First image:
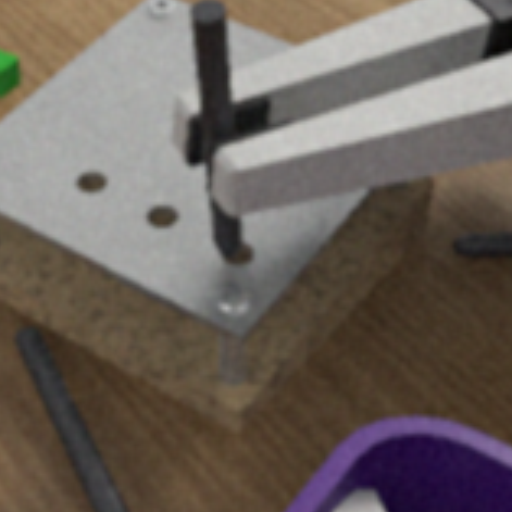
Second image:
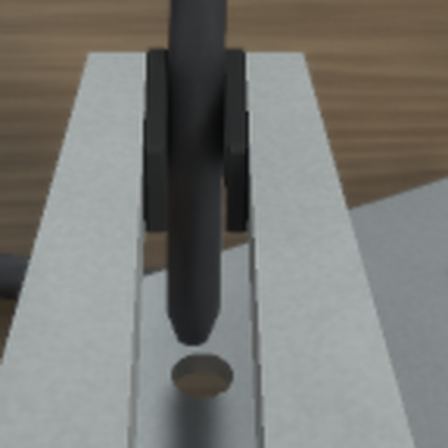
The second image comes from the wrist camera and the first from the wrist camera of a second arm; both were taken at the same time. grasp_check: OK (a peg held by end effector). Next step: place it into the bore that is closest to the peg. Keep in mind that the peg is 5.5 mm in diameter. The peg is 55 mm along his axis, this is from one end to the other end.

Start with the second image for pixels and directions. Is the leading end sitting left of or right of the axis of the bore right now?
Left

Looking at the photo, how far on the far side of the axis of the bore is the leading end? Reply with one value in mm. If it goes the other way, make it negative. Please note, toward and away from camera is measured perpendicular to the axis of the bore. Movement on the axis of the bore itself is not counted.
2

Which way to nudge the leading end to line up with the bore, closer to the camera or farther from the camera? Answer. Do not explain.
Closer

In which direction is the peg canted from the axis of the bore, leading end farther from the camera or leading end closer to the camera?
Closer

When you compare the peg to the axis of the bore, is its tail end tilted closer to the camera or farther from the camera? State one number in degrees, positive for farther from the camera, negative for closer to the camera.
4
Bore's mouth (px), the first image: (237, 253)
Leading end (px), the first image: (229, 250)
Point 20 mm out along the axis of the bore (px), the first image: (238, 173)
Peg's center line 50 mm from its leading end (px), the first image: (210, 34)
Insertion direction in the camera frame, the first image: [0.05, 0.70, 0.71]
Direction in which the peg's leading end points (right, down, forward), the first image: [0.11, 0.68, 0.73]
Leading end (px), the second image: (192, 335)
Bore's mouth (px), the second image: (202, 375)
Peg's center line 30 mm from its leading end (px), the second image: (196, 71)
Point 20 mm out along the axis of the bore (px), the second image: (205, 210)
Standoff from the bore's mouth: 3 mm
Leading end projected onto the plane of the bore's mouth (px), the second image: (192, 358)
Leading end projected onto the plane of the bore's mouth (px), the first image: (229, 261)

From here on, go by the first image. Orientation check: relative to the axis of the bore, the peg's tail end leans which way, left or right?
Left
